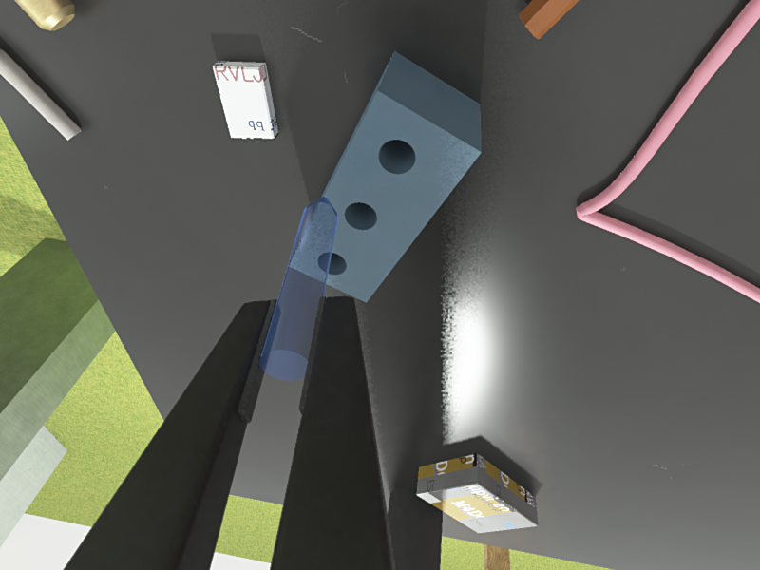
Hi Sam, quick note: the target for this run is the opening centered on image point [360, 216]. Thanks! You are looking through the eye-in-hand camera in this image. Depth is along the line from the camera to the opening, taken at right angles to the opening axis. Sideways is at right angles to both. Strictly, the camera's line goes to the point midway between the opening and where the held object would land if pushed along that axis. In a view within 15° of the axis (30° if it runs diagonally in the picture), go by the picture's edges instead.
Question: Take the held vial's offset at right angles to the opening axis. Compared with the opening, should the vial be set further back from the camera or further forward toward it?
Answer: Further back
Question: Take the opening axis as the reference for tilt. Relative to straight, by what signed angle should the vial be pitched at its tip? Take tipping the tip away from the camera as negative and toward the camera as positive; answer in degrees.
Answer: +4°
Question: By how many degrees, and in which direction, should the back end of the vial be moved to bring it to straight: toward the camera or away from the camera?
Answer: 4°, away from the camera
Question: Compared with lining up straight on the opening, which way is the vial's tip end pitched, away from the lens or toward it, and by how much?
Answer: Away from the lens, 4°
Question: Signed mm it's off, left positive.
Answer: 12.6 mm
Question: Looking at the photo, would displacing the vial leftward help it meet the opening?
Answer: No
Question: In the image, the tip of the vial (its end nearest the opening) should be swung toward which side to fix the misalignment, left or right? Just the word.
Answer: right
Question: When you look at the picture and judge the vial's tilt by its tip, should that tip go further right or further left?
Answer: The tip should go further right.
